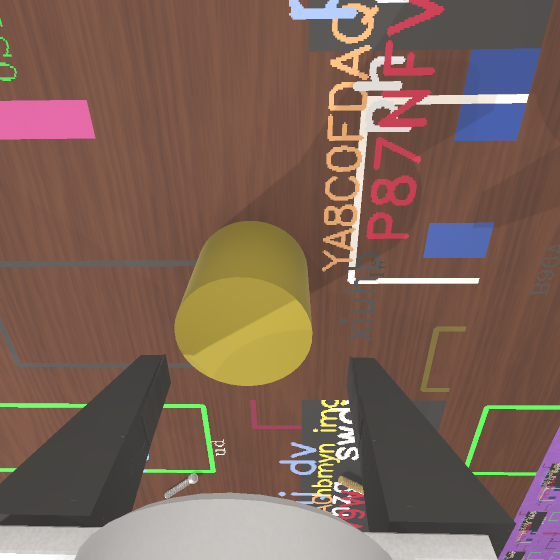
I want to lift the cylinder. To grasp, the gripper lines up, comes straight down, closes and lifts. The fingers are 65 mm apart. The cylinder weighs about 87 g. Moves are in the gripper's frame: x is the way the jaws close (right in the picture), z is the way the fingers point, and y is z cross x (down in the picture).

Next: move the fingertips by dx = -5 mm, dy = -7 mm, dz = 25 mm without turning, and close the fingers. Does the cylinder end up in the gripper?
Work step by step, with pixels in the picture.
Open fingertips: (168, 313) and (329, 314)
Their height above the table: 31 mm
Way in: clear.
The fingers overlap it by 16 mm from their tips.
Width at the pads: 50 mm
Once gripped, the pads press on it head-on.
Weight: about 87 g
Center of mass: (248, 300), 2 mm horizontally from the middle of where it's gripped
The pads can hold that.
Answer: Yes.
